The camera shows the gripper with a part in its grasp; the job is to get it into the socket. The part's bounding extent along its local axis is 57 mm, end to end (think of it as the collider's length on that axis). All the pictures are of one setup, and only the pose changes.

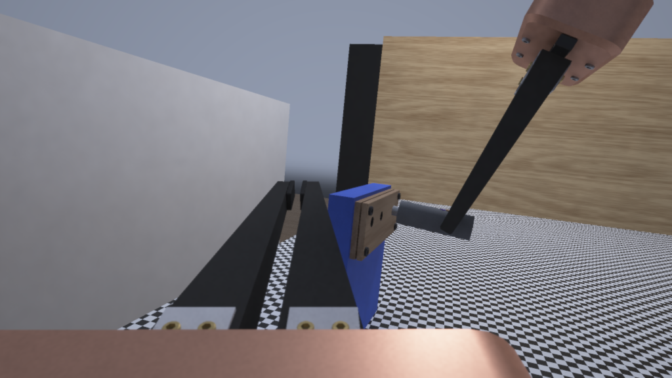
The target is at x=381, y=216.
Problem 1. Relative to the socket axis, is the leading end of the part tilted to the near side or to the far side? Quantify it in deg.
2.4 deg to the near side
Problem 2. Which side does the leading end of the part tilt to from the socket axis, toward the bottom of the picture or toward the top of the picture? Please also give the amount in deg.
4.1 deg up
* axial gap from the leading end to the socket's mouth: 9 mm

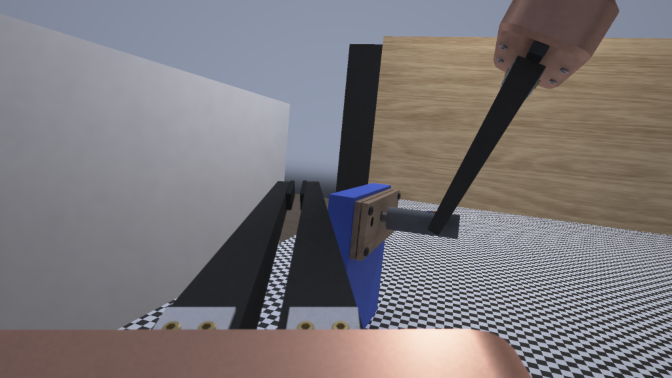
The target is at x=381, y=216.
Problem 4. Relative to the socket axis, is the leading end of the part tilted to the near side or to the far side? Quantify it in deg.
0.2 deg to the near side
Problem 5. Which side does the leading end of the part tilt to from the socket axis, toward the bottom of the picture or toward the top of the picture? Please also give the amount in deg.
2.0 deg down
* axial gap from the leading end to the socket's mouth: 0 mm

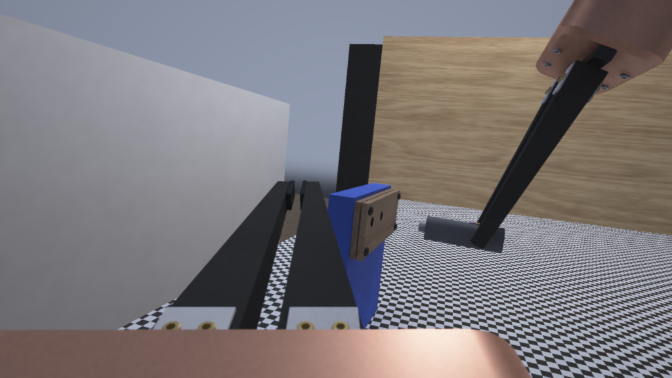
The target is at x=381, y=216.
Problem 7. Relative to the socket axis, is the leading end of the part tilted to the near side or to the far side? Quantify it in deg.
0.6 deg to the near side
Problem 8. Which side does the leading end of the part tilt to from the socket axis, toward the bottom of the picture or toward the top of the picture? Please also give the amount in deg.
0.4 deg up
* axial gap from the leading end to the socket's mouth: 30 mm

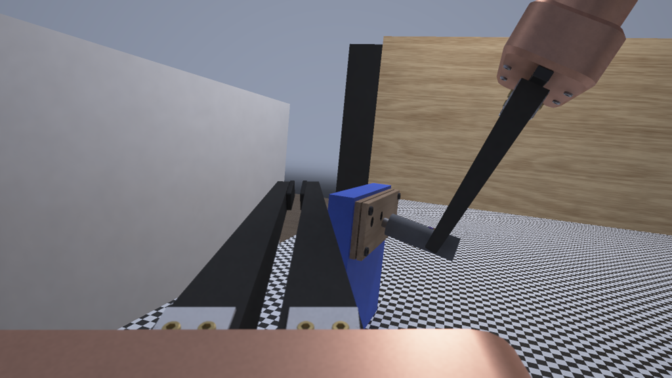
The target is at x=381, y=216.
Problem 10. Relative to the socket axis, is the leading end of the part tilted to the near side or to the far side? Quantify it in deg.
1.0 deg to the far side
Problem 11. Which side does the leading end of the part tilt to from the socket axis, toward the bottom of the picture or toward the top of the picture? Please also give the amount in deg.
11.1 deg up
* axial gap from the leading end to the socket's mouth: 2 mm

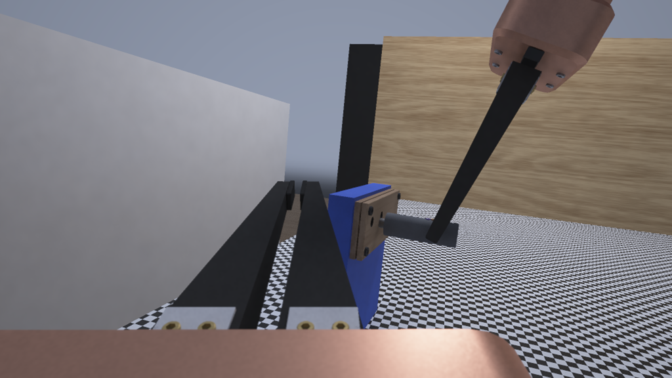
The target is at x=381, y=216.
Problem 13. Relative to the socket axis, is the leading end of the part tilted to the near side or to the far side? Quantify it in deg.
0.0 deg
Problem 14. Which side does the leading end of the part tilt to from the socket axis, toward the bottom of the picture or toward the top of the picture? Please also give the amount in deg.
0.0 deg
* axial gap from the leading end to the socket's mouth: 0 mm

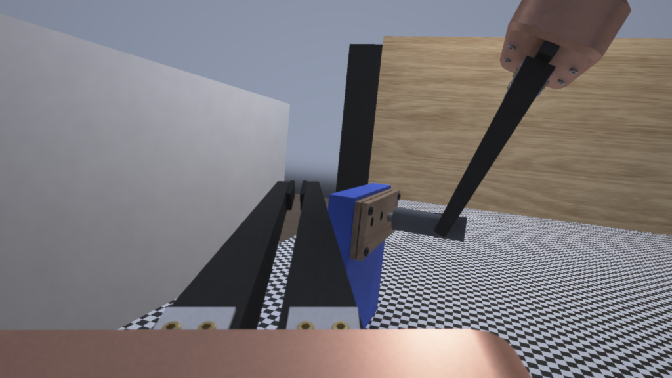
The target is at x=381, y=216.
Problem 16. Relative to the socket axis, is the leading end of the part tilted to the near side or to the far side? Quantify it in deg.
0.0 deg
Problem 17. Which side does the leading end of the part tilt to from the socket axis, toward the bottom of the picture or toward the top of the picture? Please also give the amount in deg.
0.0 deg
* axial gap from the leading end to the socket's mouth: 5 mm

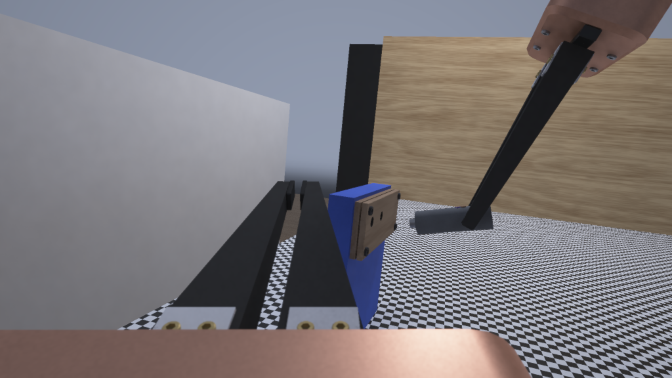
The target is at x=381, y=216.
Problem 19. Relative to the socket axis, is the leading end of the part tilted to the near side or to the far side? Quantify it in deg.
2.9 deg to the far side
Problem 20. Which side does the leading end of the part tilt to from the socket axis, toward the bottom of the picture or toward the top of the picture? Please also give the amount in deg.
14.2 deg down
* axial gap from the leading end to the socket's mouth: 23 mm

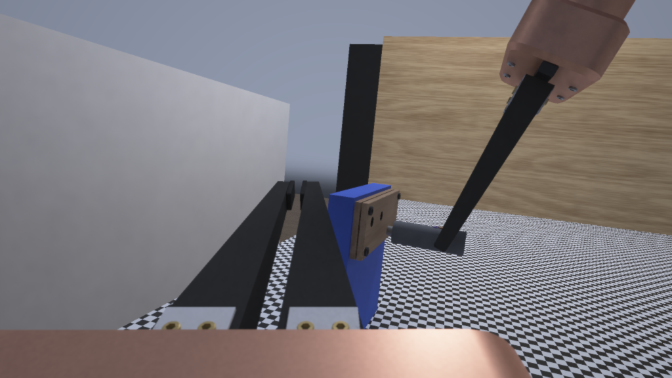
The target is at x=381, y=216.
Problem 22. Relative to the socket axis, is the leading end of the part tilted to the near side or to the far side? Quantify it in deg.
0.0 deg
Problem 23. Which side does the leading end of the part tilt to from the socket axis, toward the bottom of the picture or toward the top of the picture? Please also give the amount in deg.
0.0 deg
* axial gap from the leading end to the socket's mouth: 6 mm
